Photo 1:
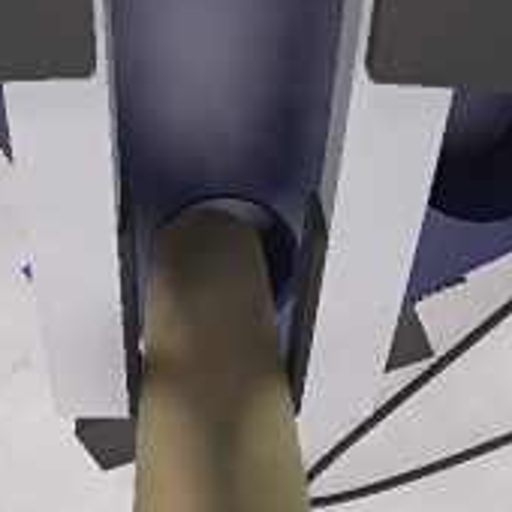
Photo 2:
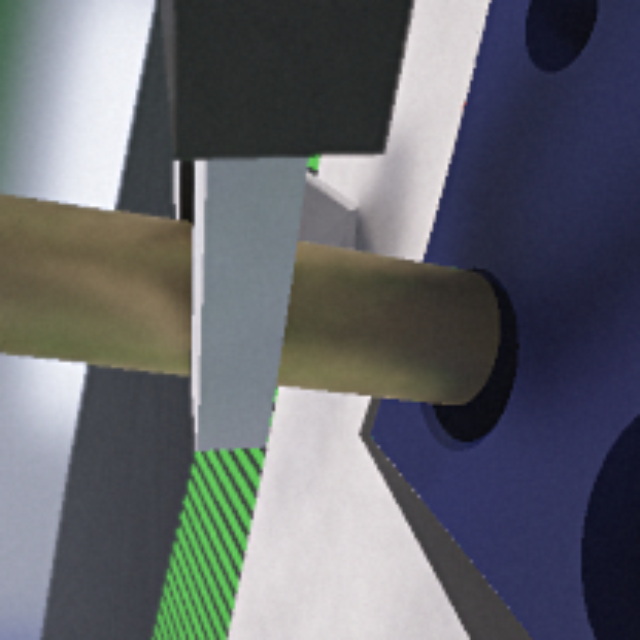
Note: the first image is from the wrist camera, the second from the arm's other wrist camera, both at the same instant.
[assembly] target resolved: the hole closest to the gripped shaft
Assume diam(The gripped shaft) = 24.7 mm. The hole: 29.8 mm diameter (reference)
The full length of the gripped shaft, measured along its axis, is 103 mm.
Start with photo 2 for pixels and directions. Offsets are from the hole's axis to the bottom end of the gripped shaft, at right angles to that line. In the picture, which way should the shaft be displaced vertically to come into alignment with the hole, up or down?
Down
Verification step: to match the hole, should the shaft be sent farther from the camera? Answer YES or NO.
NO
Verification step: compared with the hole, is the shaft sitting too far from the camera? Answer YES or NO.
YES
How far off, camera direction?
1.8 mm too far from the camera.
